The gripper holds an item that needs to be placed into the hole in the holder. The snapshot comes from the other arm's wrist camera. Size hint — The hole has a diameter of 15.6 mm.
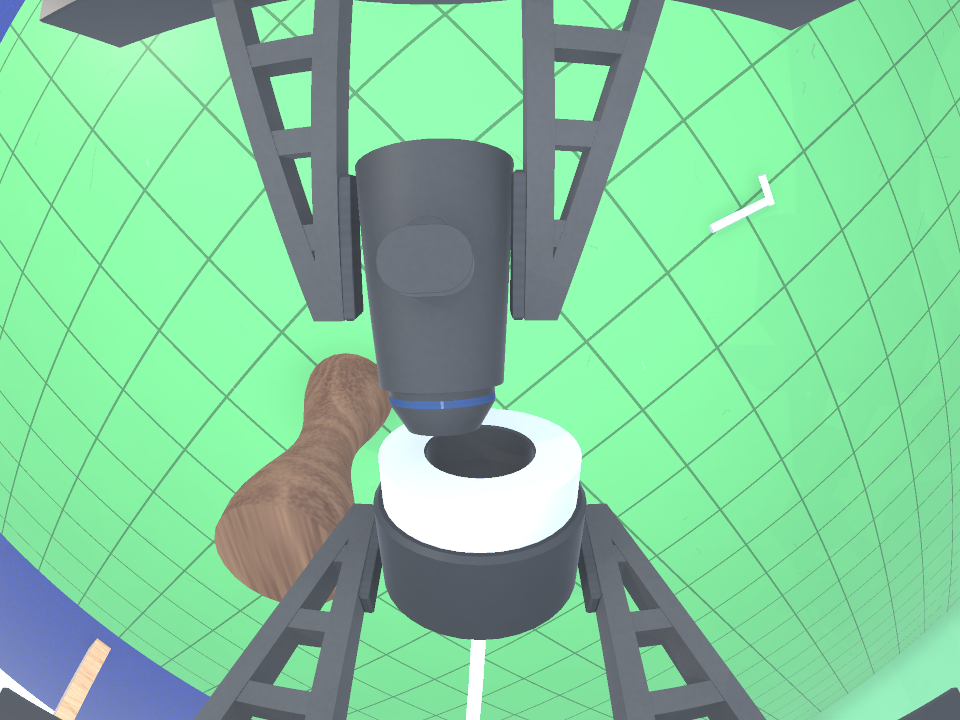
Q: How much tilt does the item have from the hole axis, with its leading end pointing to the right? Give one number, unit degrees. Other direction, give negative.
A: 2
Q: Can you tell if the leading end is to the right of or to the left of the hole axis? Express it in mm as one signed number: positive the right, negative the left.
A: -5.1
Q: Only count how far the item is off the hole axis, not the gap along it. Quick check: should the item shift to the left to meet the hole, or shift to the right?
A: It should shift to the right.
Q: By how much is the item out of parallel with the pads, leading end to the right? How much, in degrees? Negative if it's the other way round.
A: 2
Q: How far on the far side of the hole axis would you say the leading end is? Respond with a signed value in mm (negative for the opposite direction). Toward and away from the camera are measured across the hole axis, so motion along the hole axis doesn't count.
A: -1.0
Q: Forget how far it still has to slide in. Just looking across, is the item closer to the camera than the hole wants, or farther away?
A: closer
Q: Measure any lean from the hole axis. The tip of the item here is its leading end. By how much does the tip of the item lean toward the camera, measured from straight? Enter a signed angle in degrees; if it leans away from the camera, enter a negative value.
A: 13°
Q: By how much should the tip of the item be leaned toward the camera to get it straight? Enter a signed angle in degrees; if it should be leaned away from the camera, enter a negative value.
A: -13°
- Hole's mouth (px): (480, 448)
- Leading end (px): (444, 427)
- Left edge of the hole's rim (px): (426, 449)
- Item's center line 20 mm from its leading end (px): (437, 283)
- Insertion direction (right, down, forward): [0.00, 0.95, 0.31]
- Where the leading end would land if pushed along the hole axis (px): (444, 452)
